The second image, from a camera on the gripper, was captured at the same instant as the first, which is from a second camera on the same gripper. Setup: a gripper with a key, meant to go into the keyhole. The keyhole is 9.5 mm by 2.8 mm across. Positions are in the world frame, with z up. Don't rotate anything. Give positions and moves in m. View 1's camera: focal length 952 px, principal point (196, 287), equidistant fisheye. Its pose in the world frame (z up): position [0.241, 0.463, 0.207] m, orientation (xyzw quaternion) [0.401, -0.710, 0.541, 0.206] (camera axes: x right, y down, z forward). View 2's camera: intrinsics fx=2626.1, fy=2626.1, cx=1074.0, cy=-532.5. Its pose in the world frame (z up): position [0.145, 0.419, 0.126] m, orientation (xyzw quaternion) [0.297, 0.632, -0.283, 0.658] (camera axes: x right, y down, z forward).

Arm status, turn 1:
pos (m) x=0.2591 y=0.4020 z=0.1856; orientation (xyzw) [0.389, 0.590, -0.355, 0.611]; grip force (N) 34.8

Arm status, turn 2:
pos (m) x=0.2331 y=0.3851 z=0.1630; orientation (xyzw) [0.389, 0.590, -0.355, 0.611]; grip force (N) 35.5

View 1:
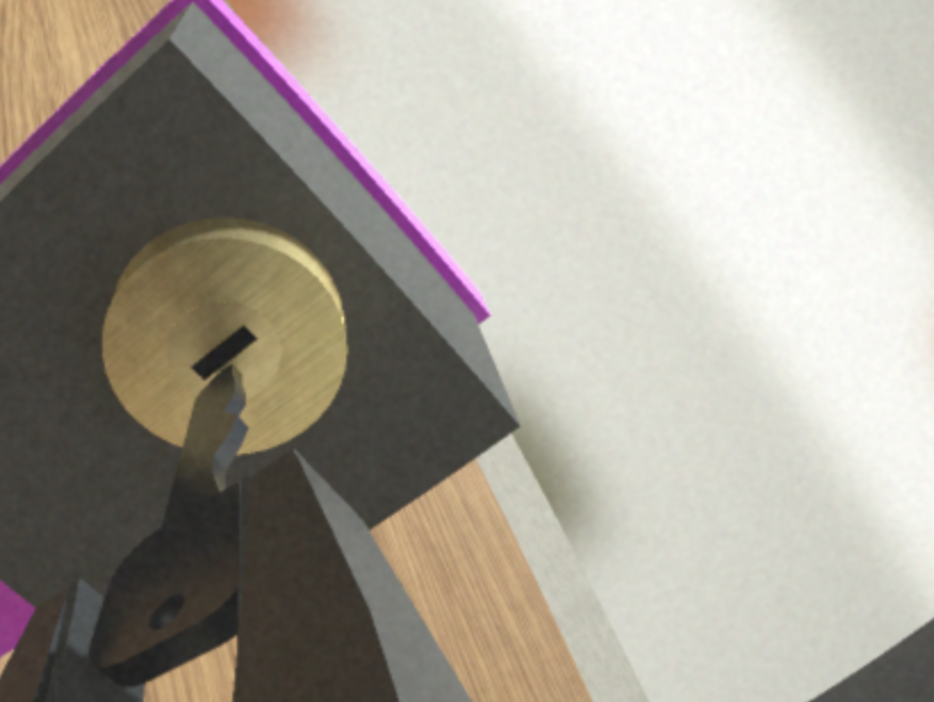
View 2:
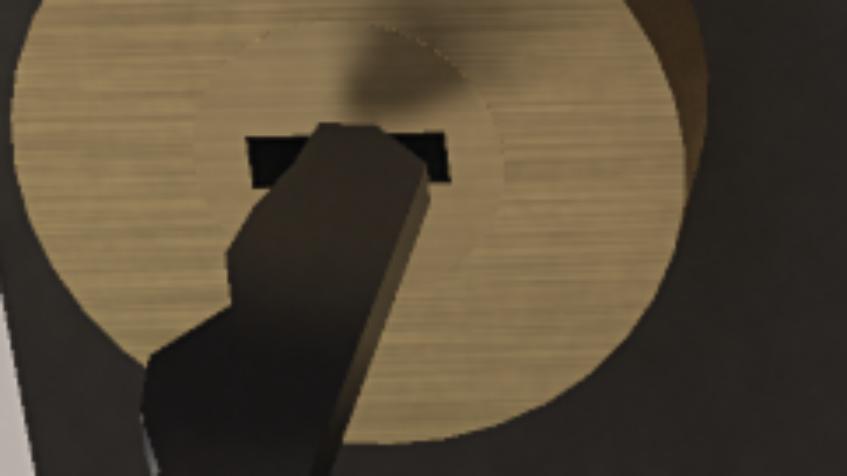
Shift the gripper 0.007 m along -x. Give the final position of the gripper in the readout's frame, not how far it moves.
x=0.2261 y=0.3851 z=0.1630
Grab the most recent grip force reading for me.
35.5 N
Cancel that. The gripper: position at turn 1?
x=0.2591 y=0.4020 z=0.1856
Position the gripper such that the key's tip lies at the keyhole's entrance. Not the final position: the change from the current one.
x=0.0027 y=-0.0009 z=0.0008
